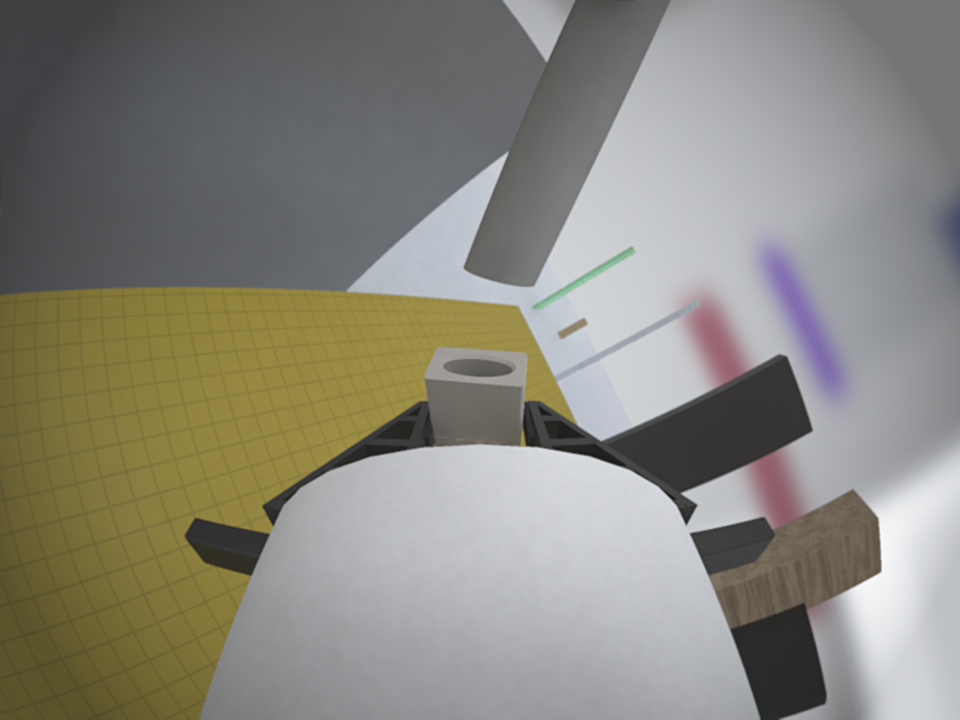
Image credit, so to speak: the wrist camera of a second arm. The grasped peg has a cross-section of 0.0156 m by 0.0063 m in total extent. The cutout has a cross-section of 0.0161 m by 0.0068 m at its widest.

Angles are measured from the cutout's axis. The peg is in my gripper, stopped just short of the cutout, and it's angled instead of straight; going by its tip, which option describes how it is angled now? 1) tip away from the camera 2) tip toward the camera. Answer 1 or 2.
1

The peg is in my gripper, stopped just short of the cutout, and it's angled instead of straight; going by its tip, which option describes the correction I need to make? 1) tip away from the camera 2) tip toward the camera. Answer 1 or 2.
2

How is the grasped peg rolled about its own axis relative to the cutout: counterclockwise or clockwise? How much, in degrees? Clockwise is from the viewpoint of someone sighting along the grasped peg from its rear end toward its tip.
counterclockwise, 25 deg

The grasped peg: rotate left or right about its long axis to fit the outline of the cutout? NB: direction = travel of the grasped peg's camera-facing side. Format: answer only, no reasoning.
left

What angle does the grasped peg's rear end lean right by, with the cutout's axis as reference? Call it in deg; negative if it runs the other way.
+22

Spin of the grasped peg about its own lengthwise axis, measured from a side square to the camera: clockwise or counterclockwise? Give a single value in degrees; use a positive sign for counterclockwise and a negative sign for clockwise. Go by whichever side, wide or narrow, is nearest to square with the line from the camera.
+27
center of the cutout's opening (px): (477, 365)
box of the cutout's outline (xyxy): [442, 356, 512, 374]
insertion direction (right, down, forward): [0.03, 0.80, 0.60]
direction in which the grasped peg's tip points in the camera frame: [-0.34, 0.73, 0.60]
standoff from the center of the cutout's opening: 21.9 mm
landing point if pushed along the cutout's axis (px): (500, 366)
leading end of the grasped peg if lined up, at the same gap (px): (473, 275)
